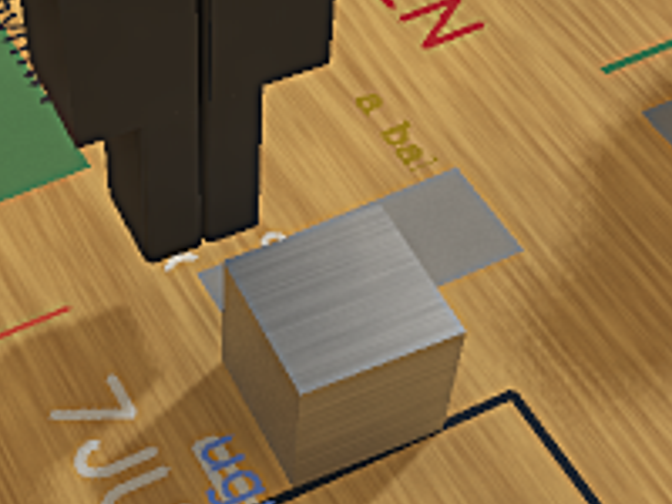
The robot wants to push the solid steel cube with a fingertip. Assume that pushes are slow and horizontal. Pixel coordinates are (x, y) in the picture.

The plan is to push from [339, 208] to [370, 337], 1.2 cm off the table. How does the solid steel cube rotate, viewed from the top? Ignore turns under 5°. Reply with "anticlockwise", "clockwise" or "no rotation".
clockwise
